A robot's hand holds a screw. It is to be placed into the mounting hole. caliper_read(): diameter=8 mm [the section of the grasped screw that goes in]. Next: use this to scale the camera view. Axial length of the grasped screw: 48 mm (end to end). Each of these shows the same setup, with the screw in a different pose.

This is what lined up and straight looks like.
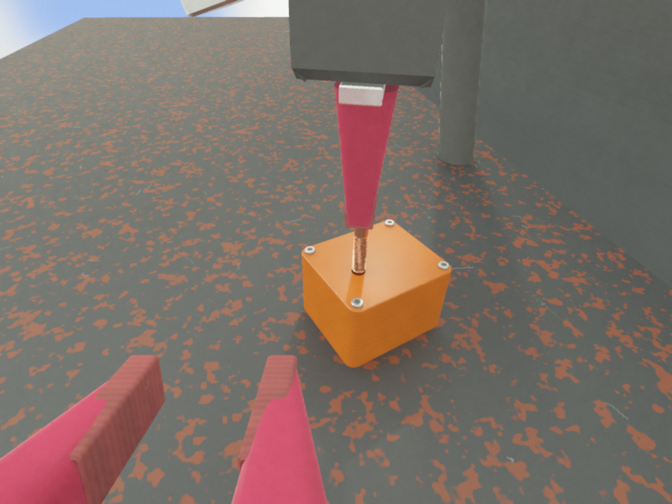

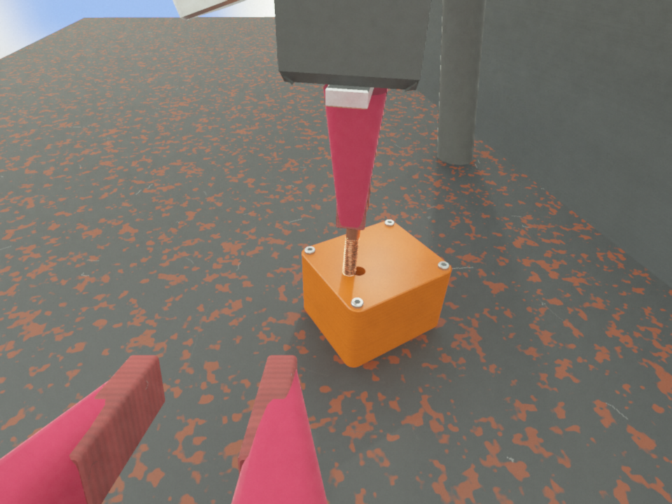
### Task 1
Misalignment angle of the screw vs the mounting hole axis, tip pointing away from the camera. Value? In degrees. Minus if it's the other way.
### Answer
-5.1
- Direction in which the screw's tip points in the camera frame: [-0.07, 0.84, 0.54]

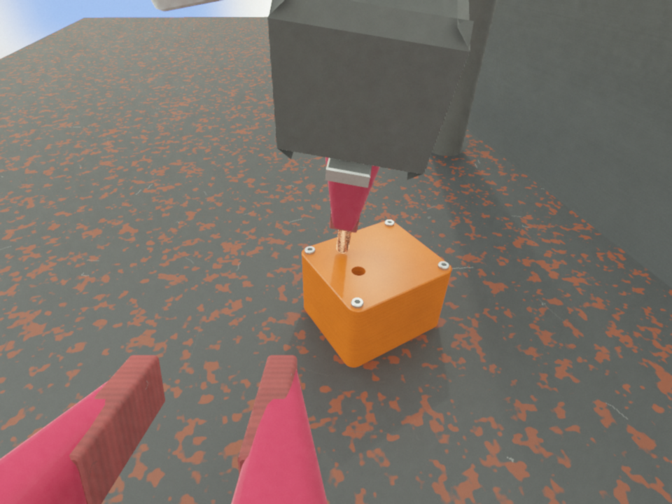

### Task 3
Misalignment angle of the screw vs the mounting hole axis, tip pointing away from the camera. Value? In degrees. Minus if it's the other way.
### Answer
19.9
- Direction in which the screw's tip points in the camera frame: [-0.07, 0.53, 0.84]

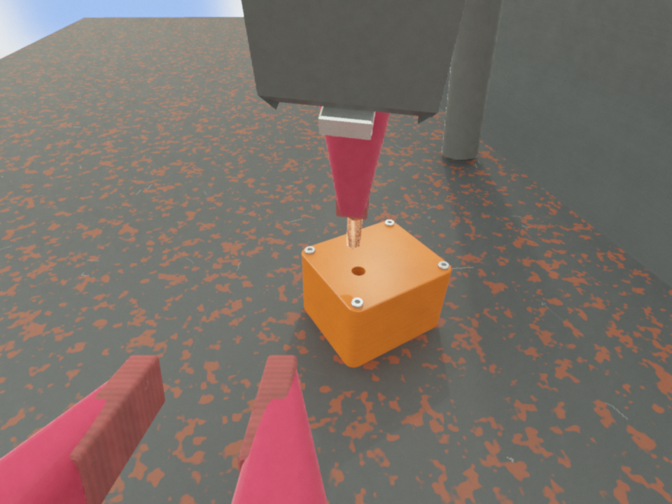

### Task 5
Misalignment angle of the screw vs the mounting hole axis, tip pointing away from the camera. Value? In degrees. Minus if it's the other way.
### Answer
16.9
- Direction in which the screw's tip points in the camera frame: [-0.01, 0.58, 0.81]

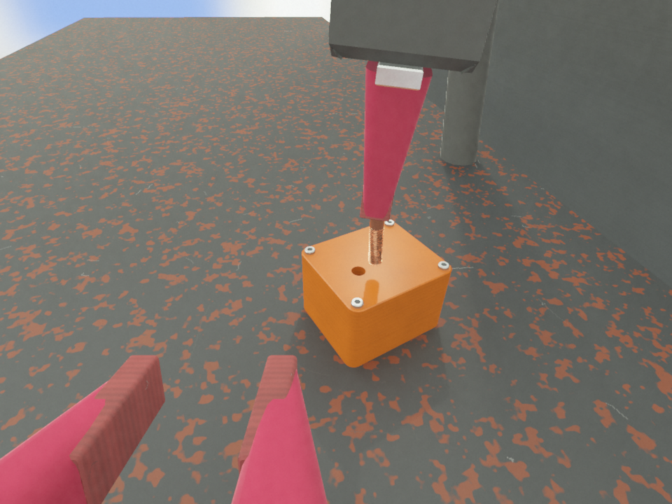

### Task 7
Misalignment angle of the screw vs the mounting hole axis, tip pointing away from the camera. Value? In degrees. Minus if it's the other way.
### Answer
0.7
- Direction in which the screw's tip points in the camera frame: [0.02, 0.79, 0.62]

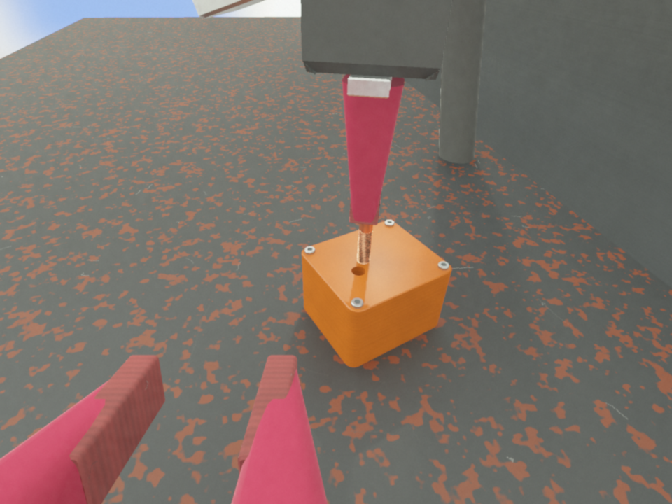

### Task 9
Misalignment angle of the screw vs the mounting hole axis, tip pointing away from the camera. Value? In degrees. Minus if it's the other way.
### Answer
5.4
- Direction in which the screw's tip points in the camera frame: [-0.01, 0.73, 0.68]

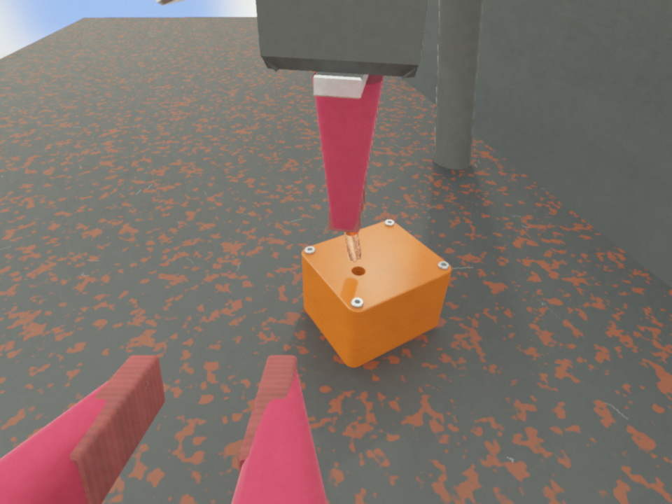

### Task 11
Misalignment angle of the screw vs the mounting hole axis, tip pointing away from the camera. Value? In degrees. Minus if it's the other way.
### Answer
17.1
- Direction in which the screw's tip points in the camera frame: [0.11, 0.58, 0.81]

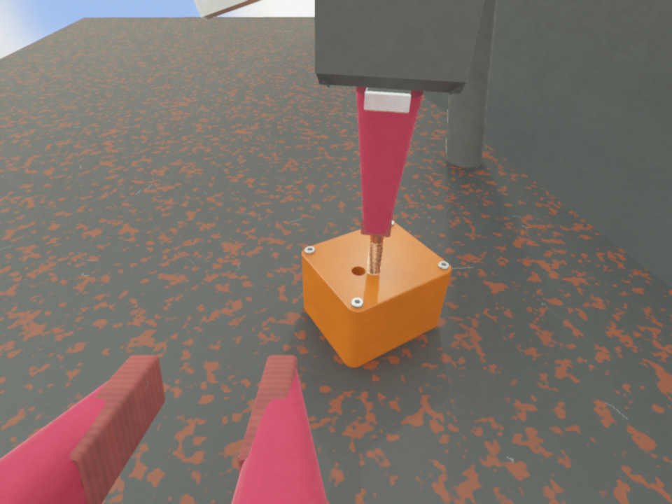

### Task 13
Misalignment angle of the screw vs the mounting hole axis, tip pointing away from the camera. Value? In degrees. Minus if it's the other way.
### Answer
6.0
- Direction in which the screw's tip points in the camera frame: [-0.01, 0.72, 0.69]
